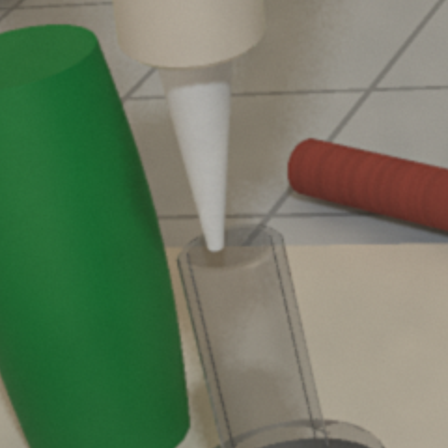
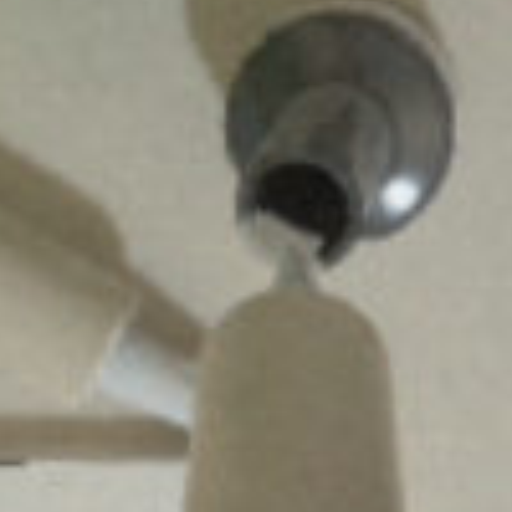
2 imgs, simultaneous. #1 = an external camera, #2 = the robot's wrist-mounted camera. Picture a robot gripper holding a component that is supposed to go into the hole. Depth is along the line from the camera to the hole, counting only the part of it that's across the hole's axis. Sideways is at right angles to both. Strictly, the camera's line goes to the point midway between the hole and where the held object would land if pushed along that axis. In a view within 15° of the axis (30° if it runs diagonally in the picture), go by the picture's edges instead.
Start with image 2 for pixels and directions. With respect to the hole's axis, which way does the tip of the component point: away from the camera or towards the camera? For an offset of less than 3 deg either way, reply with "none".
none

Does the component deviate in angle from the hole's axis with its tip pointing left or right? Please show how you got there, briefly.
Tip at (294, 254)
50 mm back along its center line: (293, 458)
If it were straight, that would be at (215, 421)
The difference has a component of 86.4 px right
At about 10.97 px/mm, that's 86.4 / 10.97 = 7.9 mm
Its back end leans asin(7.9 / 50) = 9° that way, so its tip points left
Final answer: left

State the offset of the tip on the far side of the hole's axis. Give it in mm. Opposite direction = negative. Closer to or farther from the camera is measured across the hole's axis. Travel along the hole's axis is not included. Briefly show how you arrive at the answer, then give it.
Image 2: tip at (294, 254), hole at (298, 212)
Image 1: tip at (215, 246), hole at (229, 247)
Let g be the gap along the axis, d the offset away from image 2's camera, and s the offset to the right in image 2
s ≈ 1.7 mm
In image 2 it looks 4.4 mm out along the axis: 0.31 g + 0.95 d - 0.01 s = 4.4
In image 1 it looks 0.6 mm out along the axis: 0.91 g - 0.27 d - 0.32 s = 0.6
Solving: g = 2.4 mm, d = 3.9 mm
Final answer: 3.9
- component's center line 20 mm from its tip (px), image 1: (201, 118)
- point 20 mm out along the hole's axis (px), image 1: (199, 116)
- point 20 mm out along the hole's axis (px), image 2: (271, 266)
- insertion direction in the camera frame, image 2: [0.14, -0.48, 0.87]
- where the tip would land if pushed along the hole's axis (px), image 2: (297, 248)
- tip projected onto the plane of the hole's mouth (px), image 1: (219, 262)

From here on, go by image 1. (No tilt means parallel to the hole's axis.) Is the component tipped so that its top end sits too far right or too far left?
right

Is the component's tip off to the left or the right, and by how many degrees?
The left, 6°

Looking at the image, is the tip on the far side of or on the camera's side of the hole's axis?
camera's side

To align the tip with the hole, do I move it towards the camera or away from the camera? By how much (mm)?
3.8 mm away

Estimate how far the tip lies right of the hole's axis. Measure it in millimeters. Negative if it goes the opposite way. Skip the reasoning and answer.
-1.8

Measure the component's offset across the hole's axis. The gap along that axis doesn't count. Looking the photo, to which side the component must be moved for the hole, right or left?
Right
